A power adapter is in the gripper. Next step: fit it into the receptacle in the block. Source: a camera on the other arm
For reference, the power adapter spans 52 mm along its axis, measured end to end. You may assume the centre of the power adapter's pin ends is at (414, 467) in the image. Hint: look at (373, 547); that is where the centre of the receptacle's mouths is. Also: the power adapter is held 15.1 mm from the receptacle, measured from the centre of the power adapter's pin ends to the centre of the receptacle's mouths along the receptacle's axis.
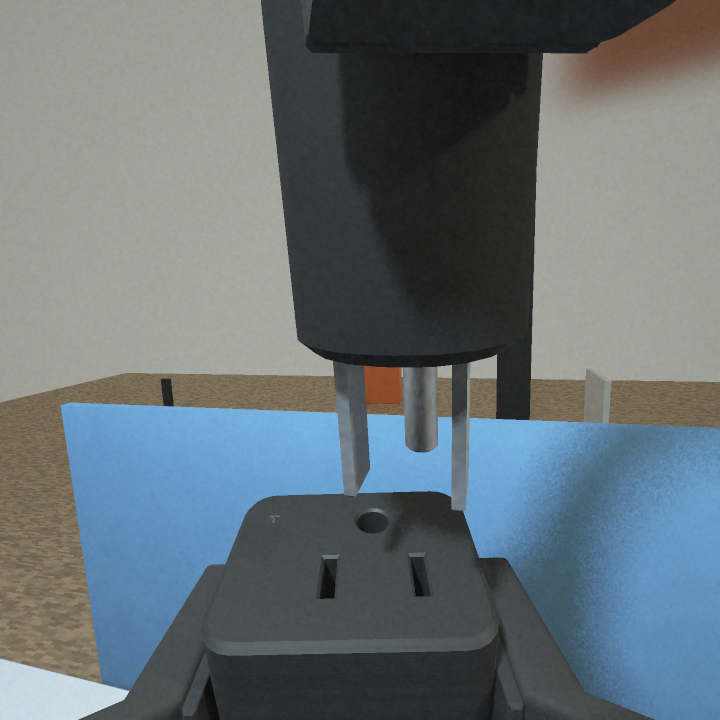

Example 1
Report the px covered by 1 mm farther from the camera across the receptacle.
4.9
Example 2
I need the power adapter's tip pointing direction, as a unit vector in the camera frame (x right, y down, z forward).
[0.06, 0.96, 0.29]
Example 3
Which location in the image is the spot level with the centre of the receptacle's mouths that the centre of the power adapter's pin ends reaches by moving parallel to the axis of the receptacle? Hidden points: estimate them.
(414, 557)
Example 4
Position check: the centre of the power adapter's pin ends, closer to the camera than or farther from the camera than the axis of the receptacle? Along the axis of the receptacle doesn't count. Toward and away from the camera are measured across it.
closer
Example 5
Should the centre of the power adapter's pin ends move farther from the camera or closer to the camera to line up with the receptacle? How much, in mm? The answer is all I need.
farther, 1.9 mm
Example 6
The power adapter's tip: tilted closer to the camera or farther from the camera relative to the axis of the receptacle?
closer
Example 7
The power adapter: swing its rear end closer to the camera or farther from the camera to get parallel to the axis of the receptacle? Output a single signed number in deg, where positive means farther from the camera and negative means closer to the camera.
-2
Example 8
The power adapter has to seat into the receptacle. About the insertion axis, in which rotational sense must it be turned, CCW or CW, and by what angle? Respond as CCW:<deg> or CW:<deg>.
CCW:16
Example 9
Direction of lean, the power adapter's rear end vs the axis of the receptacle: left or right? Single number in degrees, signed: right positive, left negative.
-1
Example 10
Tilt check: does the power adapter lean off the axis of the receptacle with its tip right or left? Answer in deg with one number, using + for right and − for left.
1
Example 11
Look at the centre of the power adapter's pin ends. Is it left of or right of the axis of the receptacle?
right
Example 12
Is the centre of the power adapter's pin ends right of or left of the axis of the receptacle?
right
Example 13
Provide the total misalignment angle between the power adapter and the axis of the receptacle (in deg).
2°
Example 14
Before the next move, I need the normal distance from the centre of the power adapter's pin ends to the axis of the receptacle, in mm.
6.3 mm
